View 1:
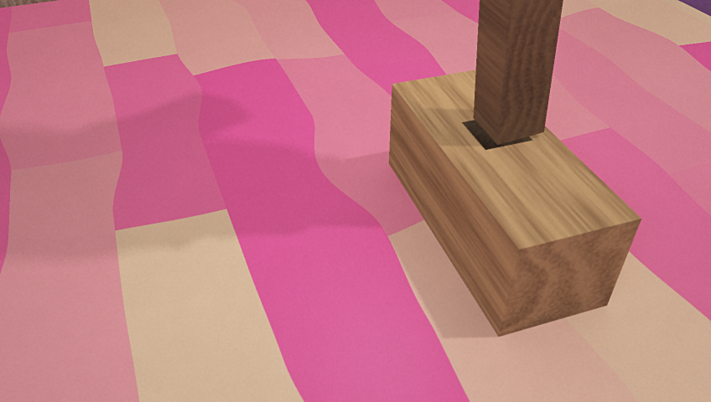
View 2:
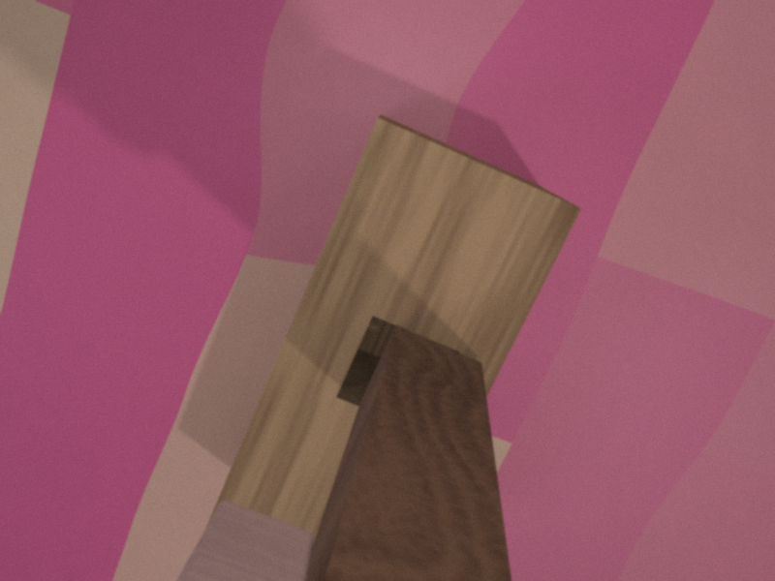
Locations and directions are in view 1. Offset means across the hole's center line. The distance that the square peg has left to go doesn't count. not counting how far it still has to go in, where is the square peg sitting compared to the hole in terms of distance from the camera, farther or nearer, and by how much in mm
farther, 3 mm
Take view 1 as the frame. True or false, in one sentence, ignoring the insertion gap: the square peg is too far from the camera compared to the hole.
True, it is too far from the camera.
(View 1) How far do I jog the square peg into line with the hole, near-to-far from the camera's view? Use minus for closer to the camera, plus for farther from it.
-3 mm
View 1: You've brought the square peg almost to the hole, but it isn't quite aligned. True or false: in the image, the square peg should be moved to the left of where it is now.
True
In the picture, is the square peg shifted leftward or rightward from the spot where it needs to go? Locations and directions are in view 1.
It's shifted rightward.
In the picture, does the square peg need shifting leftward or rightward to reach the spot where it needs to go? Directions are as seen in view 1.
It needs shifting leftward.
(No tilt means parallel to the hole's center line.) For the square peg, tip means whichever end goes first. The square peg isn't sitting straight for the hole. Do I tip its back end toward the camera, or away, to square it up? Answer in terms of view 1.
Away
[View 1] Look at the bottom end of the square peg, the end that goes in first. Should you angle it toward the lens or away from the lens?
toward
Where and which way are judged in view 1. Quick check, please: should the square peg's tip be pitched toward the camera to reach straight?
Yes
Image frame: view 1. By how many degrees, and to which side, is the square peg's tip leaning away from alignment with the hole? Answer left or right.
4 degrees, right
